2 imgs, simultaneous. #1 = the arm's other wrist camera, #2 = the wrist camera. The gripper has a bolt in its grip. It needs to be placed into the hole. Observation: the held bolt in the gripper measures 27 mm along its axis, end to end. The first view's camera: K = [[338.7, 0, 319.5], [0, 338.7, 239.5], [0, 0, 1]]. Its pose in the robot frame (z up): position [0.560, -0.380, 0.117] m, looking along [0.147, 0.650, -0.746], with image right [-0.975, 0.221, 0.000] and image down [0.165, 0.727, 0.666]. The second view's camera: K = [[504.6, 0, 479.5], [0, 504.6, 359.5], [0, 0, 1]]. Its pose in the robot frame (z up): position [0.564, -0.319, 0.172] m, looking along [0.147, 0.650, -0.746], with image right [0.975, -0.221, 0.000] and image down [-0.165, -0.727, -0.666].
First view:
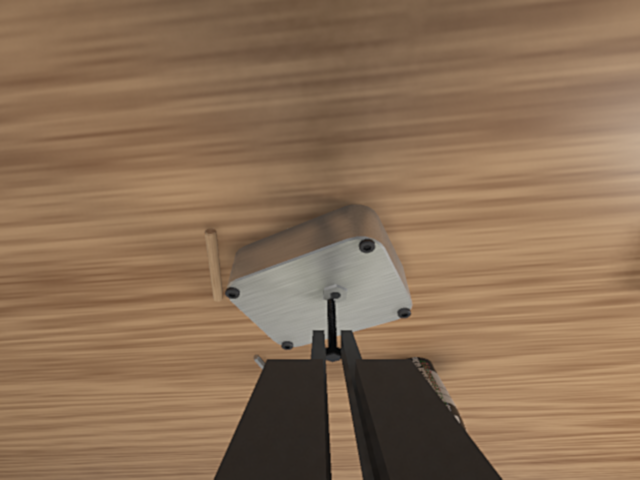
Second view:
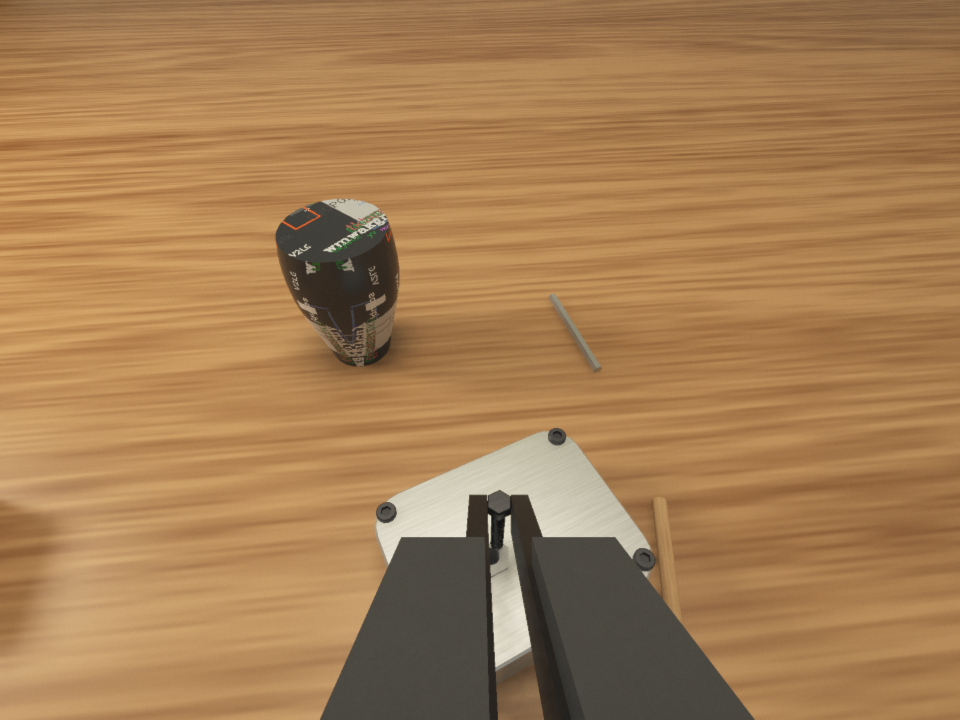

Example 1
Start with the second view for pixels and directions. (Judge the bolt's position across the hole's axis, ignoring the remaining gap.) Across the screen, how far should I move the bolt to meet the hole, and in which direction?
1.4 mm to the left

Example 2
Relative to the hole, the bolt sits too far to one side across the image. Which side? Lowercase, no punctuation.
right

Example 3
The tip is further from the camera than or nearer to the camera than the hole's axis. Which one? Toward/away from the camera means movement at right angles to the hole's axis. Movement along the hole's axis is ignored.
Further

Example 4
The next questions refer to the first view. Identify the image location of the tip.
[331, 300]

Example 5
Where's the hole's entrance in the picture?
[335, 295]

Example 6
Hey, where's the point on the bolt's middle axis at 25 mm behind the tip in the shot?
[332, 352]

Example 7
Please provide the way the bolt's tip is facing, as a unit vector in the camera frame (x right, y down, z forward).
[0.00, -0.67, 0.75]

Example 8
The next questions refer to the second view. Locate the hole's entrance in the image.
[491, 556]

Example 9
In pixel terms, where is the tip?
[496, 543]

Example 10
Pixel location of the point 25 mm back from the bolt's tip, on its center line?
[499, 506]

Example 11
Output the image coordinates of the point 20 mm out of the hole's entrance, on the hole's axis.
[492, 527]

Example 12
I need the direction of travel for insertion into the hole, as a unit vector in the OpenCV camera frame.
[0.00, 0.67, 0.75]

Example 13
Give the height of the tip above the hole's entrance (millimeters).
0.1 mm

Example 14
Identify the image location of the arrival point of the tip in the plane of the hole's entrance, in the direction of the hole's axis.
[496, 544]

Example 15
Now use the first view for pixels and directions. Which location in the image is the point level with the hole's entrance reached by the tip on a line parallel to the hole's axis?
[331, 300]
